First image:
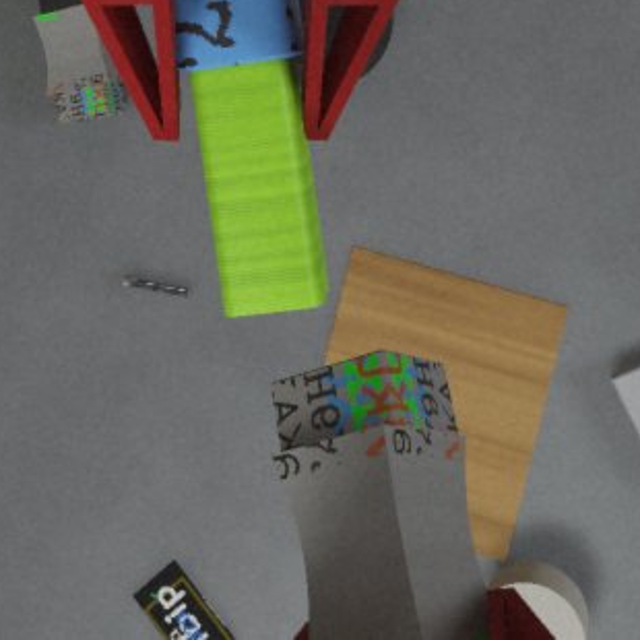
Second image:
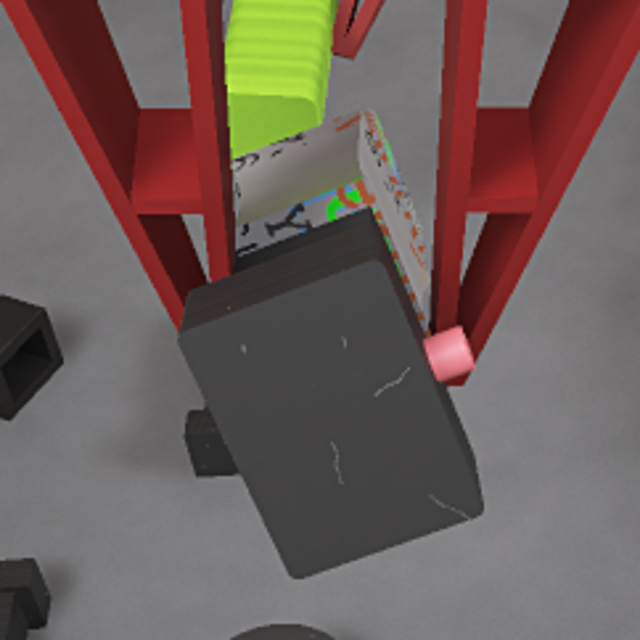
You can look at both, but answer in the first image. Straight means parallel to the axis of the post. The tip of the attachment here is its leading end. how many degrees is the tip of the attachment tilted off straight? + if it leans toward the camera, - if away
-27°
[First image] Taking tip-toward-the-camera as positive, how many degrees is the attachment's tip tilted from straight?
-27 degrees
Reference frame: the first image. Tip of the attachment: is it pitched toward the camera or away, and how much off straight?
Away, 27°
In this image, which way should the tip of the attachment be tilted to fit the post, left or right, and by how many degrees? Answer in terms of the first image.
Right, 2 degrees
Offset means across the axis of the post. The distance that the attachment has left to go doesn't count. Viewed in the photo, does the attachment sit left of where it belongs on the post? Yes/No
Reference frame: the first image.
No
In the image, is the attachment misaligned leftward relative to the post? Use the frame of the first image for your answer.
No
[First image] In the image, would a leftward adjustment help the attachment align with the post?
Yes
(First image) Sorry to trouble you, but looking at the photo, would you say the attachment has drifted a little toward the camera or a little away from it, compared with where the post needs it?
toward
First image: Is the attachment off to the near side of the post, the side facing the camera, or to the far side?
near
